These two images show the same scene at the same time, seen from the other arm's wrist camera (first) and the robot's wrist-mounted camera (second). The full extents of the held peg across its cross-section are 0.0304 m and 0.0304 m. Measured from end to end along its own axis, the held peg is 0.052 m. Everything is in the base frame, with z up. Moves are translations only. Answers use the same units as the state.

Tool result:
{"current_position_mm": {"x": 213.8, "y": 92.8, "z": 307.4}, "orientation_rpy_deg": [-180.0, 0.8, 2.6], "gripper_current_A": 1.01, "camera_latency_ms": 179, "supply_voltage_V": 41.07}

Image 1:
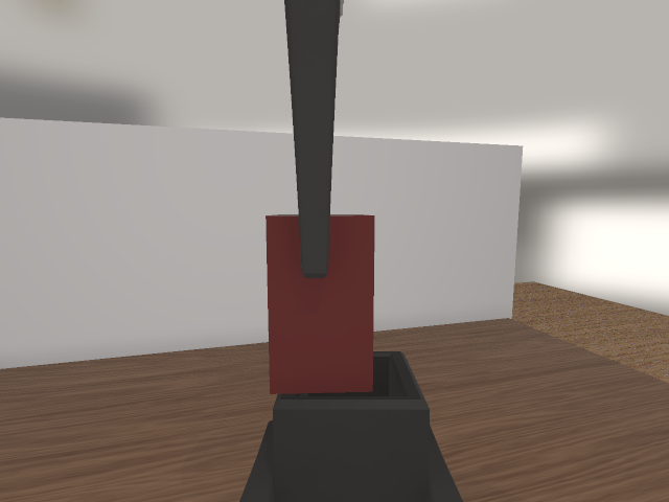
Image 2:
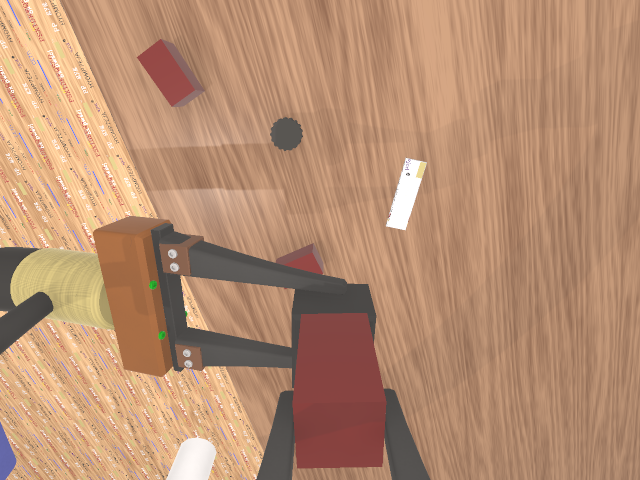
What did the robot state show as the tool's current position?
{"x": 213.8, "y": 92.8, "z": 307.4}
